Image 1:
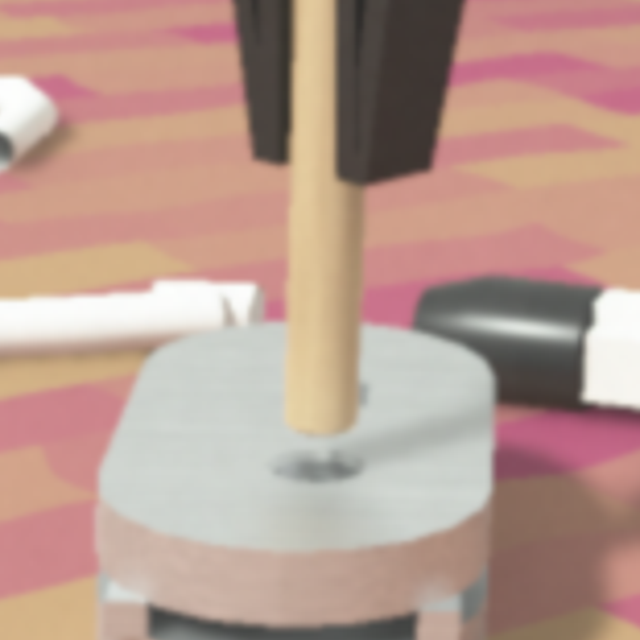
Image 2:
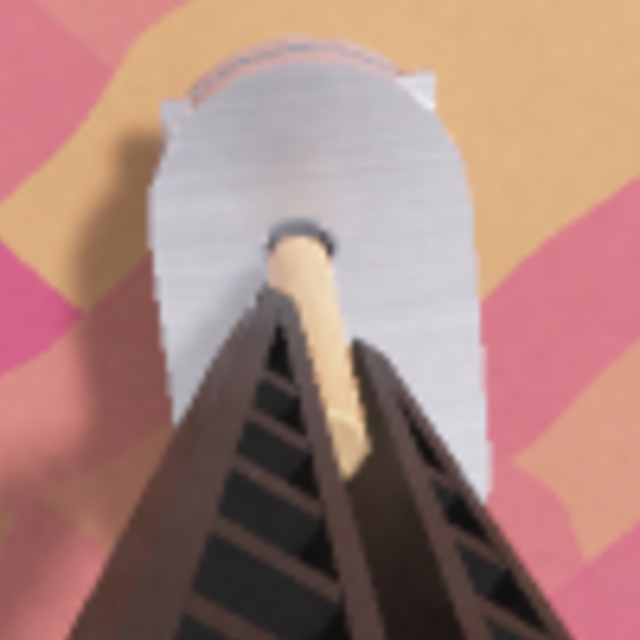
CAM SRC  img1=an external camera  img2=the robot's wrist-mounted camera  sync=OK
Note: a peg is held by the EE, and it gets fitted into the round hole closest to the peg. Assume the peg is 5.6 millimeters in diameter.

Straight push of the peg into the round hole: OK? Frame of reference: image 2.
Yes. It's lined up and straight, so slide it straight in.
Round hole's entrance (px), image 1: [316, 465]
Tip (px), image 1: [320, 425]
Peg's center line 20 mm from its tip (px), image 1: [328, 171]
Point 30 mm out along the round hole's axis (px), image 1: [328, 82]
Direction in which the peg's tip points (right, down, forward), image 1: [-0.06, 0.97, 0.23]
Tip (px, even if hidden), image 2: [298, 265]
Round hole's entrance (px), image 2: [299, 255]
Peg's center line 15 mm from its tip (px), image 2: [306, 320]
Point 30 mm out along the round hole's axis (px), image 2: [317, 371]
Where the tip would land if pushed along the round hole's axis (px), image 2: [297, 255]
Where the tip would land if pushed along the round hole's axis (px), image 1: [319, 465]
